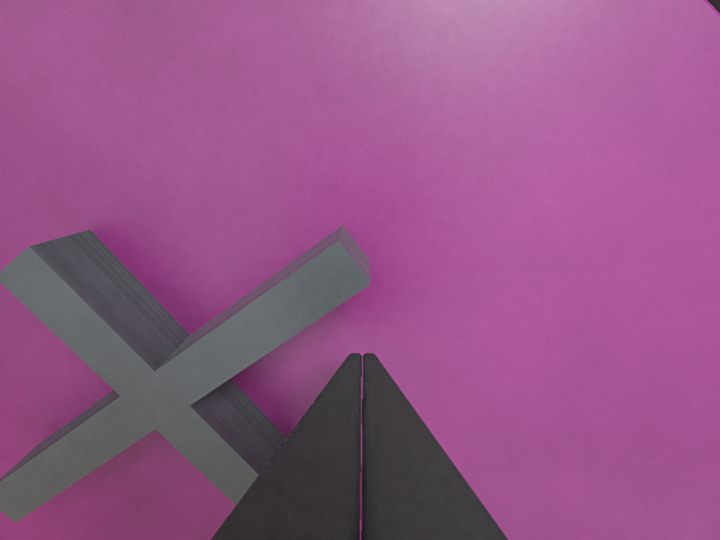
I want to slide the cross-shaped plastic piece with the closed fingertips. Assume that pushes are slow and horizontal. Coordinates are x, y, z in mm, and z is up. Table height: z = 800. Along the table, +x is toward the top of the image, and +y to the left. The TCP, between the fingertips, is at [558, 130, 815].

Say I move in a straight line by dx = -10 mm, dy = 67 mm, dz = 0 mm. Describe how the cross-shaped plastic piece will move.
It slides along with almost no turn.

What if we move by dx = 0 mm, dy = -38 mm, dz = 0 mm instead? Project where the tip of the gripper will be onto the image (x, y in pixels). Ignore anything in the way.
[483, 361]

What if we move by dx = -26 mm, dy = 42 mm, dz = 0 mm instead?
[236, 428]

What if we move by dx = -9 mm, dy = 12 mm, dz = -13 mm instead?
[327, 363]
